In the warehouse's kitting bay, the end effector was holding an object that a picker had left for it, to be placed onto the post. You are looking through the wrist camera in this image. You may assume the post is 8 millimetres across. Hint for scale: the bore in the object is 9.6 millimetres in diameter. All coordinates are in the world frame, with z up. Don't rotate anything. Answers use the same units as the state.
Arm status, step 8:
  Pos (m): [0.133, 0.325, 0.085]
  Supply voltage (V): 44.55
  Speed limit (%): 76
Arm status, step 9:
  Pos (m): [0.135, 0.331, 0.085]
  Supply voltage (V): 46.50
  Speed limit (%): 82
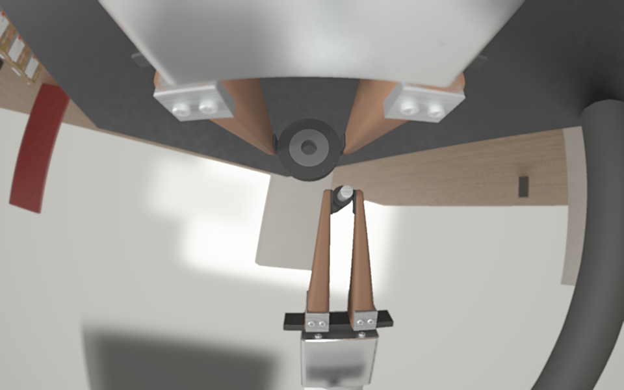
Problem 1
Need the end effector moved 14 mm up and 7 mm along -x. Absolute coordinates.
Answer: [0.128, 0.331, 0.099]

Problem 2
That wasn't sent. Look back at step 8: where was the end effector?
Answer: [0.133, 0.325, 0.085]
